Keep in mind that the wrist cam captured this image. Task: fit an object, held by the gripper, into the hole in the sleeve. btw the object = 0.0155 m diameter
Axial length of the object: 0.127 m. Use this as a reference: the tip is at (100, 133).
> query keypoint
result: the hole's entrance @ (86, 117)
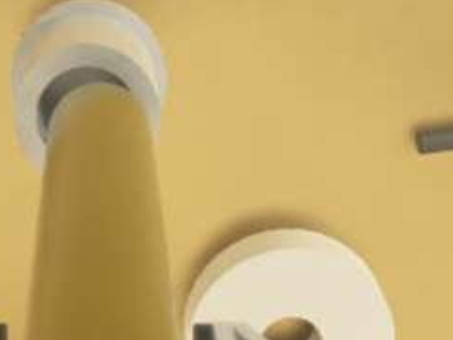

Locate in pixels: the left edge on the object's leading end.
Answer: (48, 133)

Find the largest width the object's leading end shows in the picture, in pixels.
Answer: 103 px

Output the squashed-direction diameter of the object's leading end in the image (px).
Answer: 101 px

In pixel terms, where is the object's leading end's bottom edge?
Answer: (100, 183)

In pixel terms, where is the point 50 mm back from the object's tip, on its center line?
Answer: (100, 241)

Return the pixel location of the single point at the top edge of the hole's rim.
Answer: (86, 66)

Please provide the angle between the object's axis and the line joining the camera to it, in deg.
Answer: 14 degrees

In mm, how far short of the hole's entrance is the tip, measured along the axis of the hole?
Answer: Can't tell exactly when looking along the axis: about 0 to 14 mm. A side view would settle it.

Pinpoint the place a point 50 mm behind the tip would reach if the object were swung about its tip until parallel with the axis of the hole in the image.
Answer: (100, 241)

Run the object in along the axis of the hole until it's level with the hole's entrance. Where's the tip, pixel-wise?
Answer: (100, 118)

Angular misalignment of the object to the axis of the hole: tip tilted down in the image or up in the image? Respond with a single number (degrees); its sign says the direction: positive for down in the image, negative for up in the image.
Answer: 0

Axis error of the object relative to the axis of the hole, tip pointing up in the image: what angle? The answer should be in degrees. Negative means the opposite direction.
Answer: 0

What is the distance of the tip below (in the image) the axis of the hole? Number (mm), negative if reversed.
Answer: 0.2

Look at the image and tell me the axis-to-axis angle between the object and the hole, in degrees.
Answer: 0 degrees
